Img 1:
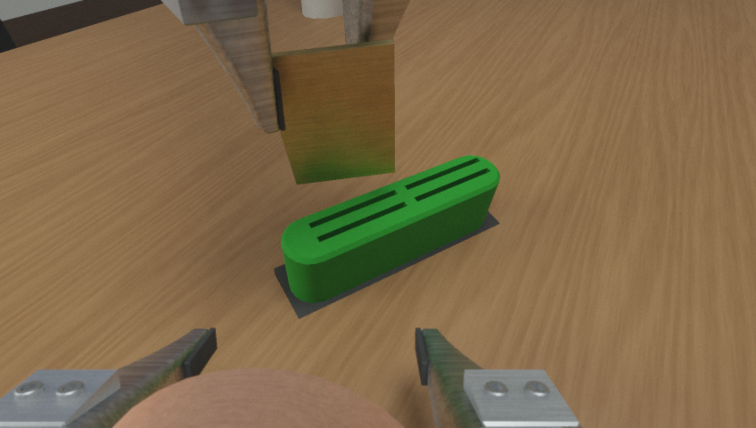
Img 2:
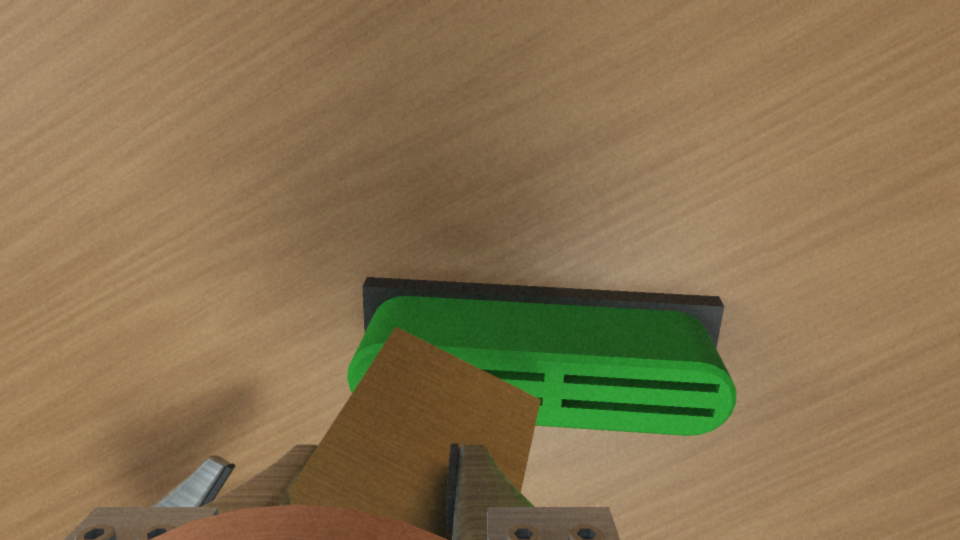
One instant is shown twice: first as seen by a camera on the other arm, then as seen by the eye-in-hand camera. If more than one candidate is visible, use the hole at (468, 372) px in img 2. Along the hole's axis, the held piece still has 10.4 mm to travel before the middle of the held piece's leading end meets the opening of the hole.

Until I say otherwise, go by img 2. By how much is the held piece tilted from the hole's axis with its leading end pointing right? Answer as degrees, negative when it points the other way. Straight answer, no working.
7.4
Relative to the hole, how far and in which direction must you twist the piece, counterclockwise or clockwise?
Twist it 22.8° counterclockwise.
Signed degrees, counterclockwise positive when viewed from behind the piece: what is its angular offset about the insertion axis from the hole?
-22.8
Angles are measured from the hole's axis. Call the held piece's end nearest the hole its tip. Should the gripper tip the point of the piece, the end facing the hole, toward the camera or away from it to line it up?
Away from it
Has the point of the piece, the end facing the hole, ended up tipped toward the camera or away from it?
Toward the camera
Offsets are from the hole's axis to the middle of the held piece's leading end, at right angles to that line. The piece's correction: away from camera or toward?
Away from the camera.
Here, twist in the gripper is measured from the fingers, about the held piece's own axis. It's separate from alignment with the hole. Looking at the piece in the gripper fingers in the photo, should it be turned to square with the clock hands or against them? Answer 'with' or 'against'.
against
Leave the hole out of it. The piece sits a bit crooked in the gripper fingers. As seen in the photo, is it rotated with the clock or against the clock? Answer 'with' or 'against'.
with
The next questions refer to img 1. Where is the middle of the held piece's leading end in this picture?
(345, 176)
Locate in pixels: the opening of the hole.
(354, 208)
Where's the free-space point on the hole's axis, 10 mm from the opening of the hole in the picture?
(355, 191)
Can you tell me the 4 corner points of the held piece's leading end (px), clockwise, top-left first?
(296, 180), (394, 168), (395, 172), (296, 185)
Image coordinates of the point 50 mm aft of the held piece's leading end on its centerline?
(329, 73)
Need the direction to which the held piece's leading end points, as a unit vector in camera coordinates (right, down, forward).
[0.04, 0.56, 0.83]
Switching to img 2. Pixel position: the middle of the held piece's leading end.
(466, 365)
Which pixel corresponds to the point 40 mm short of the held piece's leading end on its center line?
(418, 480)
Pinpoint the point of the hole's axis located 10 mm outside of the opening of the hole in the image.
(465, 393)
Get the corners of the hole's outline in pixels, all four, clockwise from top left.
(393, 363), (545, 373), (544, 381), (393, 372)
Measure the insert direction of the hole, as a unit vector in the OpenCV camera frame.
[0.07, -0.39, 0.92]
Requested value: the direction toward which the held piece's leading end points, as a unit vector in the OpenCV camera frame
[0.21, -0.42, 0.88]
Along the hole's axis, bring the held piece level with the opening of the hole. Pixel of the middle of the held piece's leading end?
(470, 344)
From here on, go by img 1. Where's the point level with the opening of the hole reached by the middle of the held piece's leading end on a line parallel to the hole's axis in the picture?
(345, 194)
